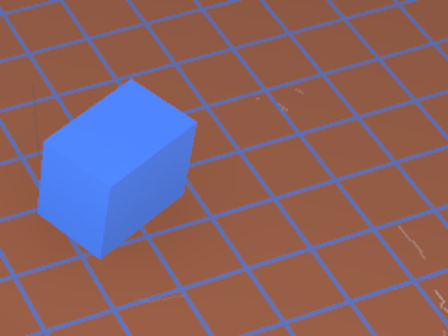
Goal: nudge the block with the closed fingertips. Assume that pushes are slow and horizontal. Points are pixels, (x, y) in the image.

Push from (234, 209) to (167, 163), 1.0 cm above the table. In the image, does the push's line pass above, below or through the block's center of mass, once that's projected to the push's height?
Above it

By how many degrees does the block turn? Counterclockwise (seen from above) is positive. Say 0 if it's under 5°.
22
